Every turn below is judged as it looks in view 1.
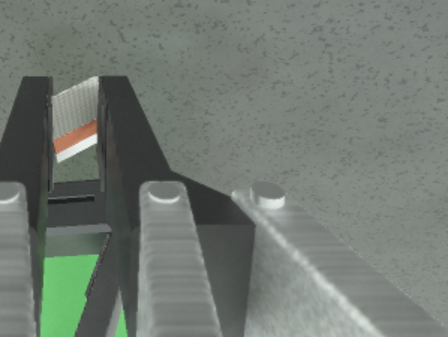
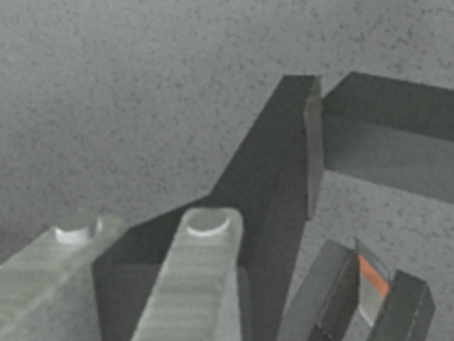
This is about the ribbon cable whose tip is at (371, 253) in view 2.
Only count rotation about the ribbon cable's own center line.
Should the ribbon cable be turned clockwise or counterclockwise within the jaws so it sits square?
Clockwise
